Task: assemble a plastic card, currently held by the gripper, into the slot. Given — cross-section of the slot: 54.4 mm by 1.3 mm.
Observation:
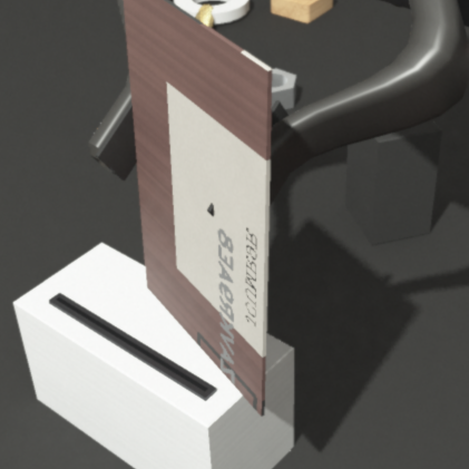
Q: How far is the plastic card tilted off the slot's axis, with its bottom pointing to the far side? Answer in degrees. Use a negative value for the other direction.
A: -1
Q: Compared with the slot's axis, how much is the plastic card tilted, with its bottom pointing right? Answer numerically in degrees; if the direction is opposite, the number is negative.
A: -2
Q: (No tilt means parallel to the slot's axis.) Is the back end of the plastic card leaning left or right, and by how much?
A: Right, 2°
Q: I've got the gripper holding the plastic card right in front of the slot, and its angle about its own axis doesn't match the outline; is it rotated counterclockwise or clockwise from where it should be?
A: It's rotated 17° clockwise from where it should be.
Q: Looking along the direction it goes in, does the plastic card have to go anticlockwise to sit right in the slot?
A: Yes
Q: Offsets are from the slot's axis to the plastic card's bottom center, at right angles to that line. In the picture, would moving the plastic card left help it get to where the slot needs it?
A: Yes
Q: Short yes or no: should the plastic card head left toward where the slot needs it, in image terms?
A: Yes
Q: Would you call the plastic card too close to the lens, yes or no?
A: Yes
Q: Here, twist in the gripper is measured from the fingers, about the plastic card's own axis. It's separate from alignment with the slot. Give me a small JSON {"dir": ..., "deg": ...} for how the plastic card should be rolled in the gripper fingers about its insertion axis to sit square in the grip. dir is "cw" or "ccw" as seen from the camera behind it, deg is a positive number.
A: {"dir": "ccw", "deg": 17}
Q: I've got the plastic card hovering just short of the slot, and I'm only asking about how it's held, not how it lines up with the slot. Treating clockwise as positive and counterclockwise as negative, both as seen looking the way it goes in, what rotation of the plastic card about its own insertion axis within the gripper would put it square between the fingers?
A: -17°
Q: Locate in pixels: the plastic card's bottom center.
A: [201, 347]
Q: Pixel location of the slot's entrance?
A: [127, 341]
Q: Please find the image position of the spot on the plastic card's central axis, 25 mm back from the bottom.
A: [198, 267]
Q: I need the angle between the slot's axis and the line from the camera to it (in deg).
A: 46
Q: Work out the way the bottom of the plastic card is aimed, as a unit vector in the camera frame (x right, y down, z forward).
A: [0.00, 0.79, 0.61]
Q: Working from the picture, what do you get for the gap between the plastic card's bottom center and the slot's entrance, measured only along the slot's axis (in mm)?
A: 6.2
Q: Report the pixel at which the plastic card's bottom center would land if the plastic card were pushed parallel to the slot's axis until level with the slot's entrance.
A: [202, 364]
